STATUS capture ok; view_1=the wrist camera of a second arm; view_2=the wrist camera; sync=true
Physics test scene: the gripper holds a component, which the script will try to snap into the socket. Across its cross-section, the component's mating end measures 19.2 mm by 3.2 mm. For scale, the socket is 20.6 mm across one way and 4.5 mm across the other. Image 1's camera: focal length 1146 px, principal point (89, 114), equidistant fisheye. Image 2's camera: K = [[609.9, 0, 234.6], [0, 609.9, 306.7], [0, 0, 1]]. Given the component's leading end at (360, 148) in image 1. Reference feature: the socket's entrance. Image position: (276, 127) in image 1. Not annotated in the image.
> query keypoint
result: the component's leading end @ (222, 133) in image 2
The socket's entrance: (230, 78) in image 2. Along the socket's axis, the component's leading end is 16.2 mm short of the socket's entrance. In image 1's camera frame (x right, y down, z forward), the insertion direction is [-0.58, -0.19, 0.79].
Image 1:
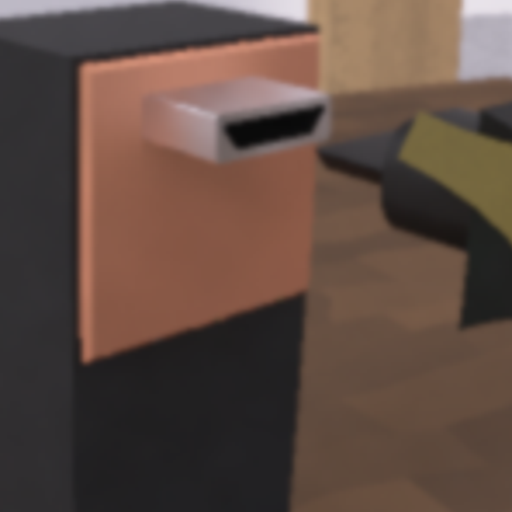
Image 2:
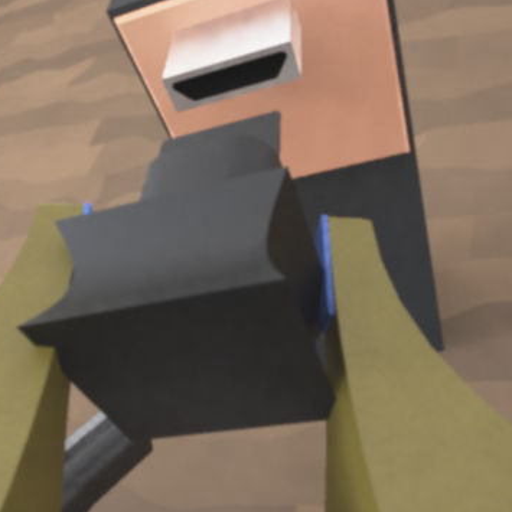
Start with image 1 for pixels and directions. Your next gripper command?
It's lined up and straight, so guide it straight in.
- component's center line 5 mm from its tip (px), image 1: (389, 156)
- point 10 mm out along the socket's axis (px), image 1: (326, 142)
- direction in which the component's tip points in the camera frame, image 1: [-0.58, -0.19, 0.79]
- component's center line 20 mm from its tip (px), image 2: (211, 224)
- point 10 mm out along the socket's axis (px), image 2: (226, 112)
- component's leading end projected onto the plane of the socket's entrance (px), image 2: (230, 76)
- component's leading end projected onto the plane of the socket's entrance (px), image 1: (276, 124)
